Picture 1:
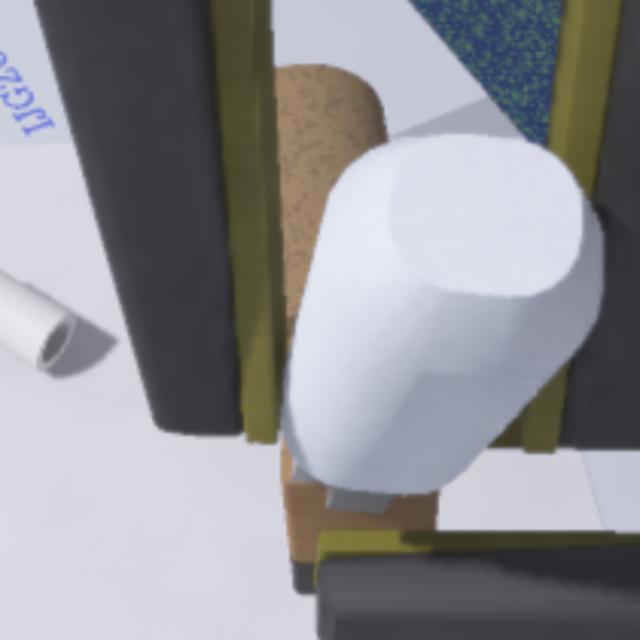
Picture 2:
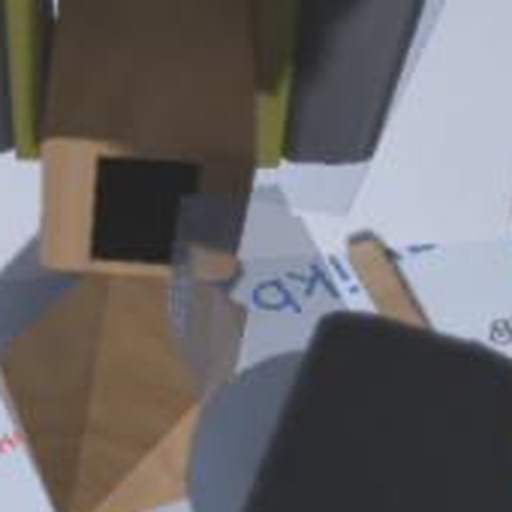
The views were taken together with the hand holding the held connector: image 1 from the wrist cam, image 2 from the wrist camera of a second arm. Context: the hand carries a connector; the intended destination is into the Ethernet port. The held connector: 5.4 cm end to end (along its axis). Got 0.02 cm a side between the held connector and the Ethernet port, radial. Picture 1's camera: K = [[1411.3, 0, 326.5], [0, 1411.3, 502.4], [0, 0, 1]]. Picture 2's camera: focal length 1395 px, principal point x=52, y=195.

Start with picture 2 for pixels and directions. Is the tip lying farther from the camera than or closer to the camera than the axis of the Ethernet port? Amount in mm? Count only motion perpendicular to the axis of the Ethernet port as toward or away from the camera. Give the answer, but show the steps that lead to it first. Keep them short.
Picture 2: tip at x=217, y=249, Ethernet port at x=142, y=213
Picture 1: tip at x=357, y=451, Ethernet port at x=361, y=417
Let g be the gap along the axis, d the offset away from picture 2's camera, and s the offset to the right in picture 2
s ≈ 5.1 mm
In picture 2 it looks 2.2 mm out along the axis: 0.8 g + 0.6 d - 0.02 s = 2.2
In picture 1 it looks -0.4 mm across the axis (right is positive): -1.0 d + 0.05 s = -0.4
Solving: g = 2.4 mm, d = 0.7 mm
=> 0.7 mm farther
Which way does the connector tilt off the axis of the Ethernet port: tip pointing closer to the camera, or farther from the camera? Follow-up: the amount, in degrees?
7° farther
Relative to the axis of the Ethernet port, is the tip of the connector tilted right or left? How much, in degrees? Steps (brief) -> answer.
Tip at x=217, y=249
10 mm back along its center line: x=267, y=363
If it were straight, that would be at x=216, y=378
The difference has a component of 49.6 px right
At about 16.08 px/mm, that's 49.6 / 16.08 = 3.1 mm
Its back end leans asin(3.1 / 10) = 18° that way, so its tip points left
=> 18° left
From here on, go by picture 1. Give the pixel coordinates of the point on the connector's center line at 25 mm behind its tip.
x=400, y=372
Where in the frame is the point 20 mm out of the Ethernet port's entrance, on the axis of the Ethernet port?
x=359, y=284
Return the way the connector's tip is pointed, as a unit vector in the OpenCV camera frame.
[-0.10, 0.19, 0.98]
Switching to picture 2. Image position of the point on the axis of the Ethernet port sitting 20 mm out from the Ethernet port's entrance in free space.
x=130, y=480
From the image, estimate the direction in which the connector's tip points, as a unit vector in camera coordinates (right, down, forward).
[-0.23, -0.68, 0.70]
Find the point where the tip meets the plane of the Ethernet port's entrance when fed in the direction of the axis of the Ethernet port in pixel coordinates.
x=217, y=221
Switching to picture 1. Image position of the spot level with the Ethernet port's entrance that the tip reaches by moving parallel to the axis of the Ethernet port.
x=358, y=465
